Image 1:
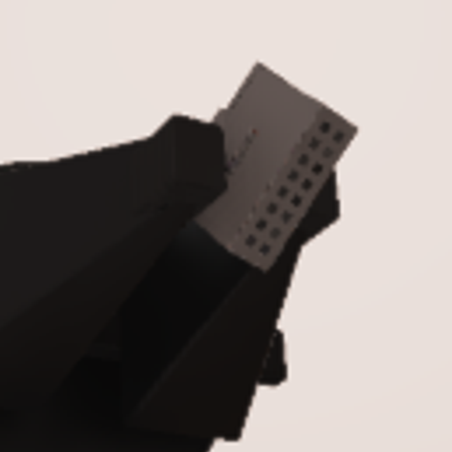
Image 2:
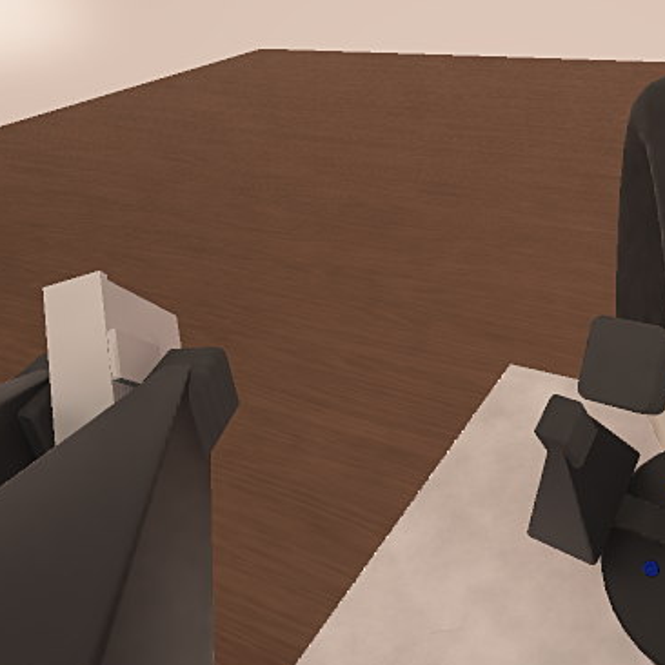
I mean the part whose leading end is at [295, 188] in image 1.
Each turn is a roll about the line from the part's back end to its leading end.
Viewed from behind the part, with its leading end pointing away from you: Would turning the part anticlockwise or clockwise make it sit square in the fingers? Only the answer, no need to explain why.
Clockwise
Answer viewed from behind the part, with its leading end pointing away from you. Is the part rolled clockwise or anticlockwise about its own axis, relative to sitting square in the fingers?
Anticlockwise
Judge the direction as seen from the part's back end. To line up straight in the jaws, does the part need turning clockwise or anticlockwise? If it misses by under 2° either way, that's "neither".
Clockwise
